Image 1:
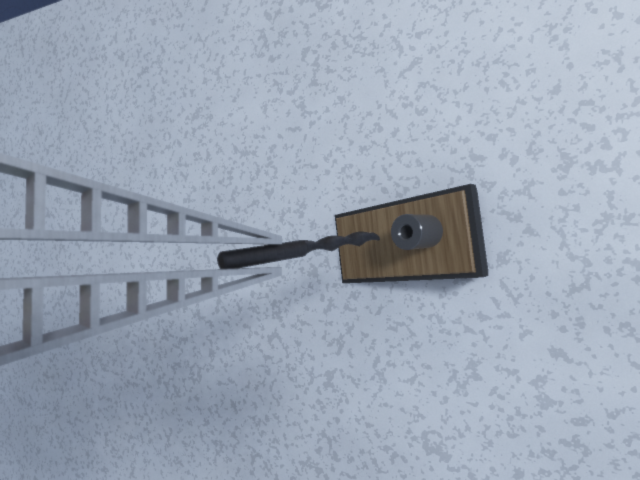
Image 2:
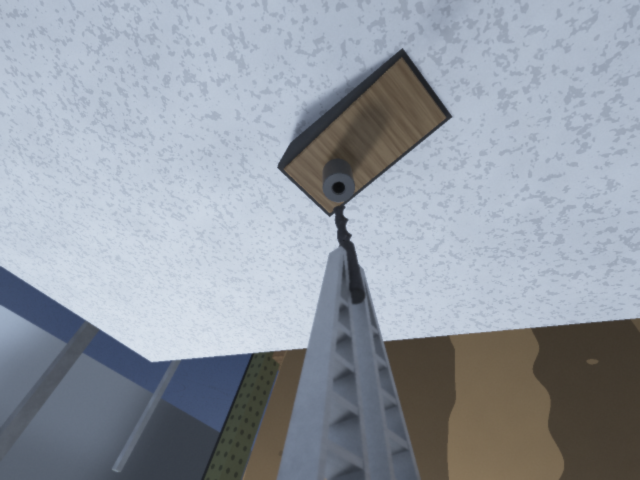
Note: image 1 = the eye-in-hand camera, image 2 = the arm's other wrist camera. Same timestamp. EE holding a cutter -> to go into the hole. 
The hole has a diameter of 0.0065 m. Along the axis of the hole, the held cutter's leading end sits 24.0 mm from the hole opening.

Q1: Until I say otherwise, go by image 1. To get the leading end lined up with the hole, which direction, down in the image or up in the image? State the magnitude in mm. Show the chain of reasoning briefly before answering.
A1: Leading end at [374, 236], hole at [405, 232]
Gap along the axis ≈ 24.0 mm
Pushed straight in, it lands at [405, 234]
Its miss has a component of 2.7 px down in the image
Scale that way ≈ 2.14 px/mm
Offset = 2.7 / 2.14 = 1.3 mm
Answer: Up, 1.3 mm

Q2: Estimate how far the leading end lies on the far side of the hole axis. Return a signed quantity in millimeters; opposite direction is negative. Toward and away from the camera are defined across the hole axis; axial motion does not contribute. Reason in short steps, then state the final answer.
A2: Image 1: leading end at [374, 236], hole at [405, 232]
Image 2: leading end at [339, 208], hole at [338, 188]
Let g be the gap along the axis, d the offset away from image 1's camera, and s the offset downward in image 1
s ≈ 1.3 mm
In image 1 it looks 12.5 mm out along the axis: 0.52 g + 0.85 d - 0.01 s = 12.5
In image 2 it looks 9.1 mm out along the axis: 0.42 g - 0.47 d - 0.78 s = 9.1
Solving: g = 24.1 mm, d = 0.0 mm
Answer: 0.0

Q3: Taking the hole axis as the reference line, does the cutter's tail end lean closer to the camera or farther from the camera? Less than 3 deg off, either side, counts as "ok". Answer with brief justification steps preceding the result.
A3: Leading end at [374, 236]
50 mm back along its center line: [274, 252]
If it were straight, that would be at [281, 241]
The difference has a component of 7.8 px farther from the camera
At about 1.92 px/mm, that's 7.8 / 1.92 = 4.1 mm
Its tail end leans asin(4.1 / 50) = 5° that way, so its leading end points closer to the camera
Answer: Farther
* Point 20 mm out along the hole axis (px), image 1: [380, 233]
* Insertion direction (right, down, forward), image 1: [0.71, -0.04, 0.71]
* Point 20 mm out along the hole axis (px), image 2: [340, 206]
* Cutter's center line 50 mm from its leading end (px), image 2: [349, 263]
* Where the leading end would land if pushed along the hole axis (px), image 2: [337, 186]

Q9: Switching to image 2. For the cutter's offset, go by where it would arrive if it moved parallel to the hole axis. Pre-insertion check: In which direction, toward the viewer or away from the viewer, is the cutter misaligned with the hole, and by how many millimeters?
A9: Toward the viewer, 1.1 mm

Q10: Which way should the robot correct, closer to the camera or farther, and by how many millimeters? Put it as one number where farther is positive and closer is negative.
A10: +1.1 mm
